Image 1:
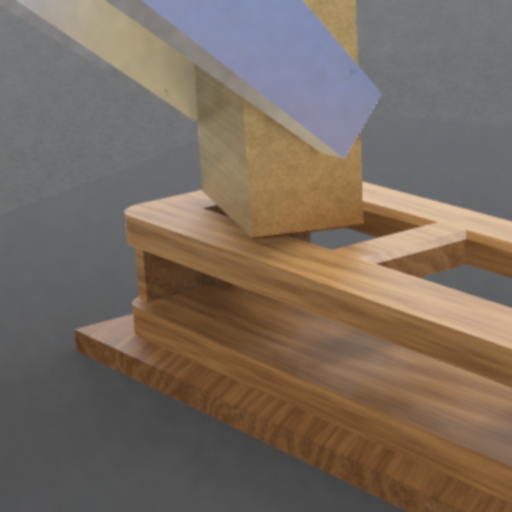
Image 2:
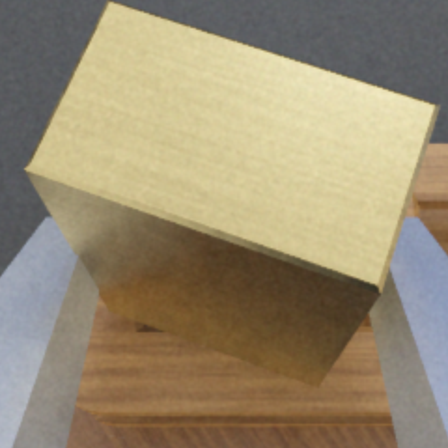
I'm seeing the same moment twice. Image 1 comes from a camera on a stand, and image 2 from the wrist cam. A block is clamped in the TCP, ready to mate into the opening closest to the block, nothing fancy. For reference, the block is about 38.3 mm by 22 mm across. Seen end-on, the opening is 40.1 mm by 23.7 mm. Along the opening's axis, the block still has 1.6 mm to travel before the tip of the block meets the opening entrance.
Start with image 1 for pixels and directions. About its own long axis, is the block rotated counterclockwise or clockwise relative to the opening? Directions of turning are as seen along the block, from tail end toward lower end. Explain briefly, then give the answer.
Across its lower end, its midline runs from (228,215) to (329,203)
Matched to the opening, that would run from (236,219) to (320,199)
So it's rolled about 20° clockwise
Final answer: Clockwise
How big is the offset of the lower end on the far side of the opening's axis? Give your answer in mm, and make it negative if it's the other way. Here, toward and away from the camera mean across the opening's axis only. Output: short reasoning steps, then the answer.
Image 1: lower end at (279,209), opening at (317,215)
Image 2: lower end at (233,291), opening at (256,259)
Let g be the gap along the axis, d the offset away from image 1's camera, and s the offset to the right in image 1
s ≈ -7.5 mm
In image 1 it looks 1.4 mm out along the axis: 0.97 g + 0.26 d = 1.4
In image 2 it looks -3.4 mm across the axis (right is positive): -0.86 d + 0.51 s = -3.4
Solving: g = 1.6 mm, d = -0.5 mm
Final answer: -0.5
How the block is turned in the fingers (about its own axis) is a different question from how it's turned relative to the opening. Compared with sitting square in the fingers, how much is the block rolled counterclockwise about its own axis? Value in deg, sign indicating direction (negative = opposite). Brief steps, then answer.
Across its lower end, its midline runs from (228,215) to (329,203)
Square in the fingers, that would run from (236,219) to (320,199)
So it's rolled about 20° clockwise
Final answer: -20
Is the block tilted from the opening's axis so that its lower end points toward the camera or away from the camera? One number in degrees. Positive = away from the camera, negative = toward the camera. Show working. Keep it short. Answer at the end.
If it were straight, the block would be seen about 75° from end-on
It's seen about 75° from end-on
Its tail end leans 75 - 75 = 0°
Final answer: 0
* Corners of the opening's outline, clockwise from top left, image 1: (211,208), (304,186), (429,222), (333,247)
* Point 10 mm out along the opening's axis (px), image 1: (315,165)
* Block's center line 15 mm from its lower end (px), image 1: (275,134)
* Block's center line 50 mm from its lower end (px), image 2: (234,186)
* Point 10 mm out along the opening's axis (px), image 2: (257,242)
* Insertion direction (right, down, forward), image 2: [0.00, 0.34, 0.94]
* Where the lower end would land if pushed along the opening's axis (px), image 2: (233,293)
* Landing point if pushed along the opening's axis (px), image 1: (279,217)
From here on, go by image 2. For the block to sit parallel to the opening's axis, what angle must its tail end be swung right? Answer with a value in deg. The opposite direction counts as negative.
0
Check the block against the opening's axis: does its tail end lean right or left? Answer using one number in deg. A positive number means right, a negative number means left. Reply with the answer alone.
0
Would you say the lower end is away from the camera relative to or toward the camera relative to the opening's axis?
Toward
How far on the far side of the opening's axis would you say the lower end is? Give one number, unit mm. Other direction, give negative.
-6.5
